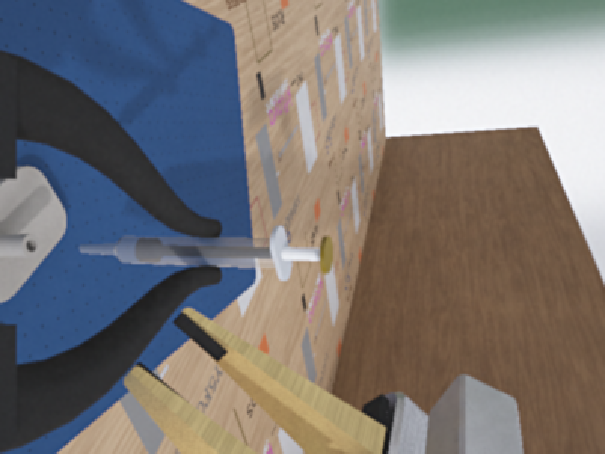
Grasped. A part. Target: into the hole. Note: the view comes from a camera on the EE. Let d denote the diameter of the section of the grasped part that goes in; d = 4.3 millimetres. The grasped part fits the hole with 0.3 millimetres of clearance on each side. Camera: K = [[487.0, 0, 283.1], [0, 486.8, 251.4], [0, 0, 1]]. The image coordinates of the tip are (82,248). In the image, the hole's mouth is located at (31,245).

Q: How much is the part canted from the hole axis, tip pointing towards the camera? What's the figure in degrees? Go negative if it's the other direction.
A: -1

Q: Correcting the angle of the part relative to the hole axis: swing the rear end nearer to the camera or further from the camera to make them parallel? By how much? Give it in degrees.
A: Further, 1°

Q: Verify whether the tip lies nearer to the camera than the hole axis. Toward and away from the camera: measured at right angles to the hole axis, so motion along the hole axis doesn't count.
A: No

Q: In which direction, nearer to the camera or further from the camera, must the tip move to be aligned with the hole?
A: Nearer

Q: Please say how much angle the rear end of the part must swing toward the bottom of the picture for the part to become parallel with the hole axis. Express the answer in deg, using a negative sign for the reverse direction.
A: -1
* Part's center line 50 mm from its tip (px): (201,251)
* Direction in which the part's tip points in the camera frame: [-0.94, -0.02, 0.33]
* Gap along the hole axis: 19.2 mm
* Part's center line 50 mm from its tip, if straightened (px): (202,248)
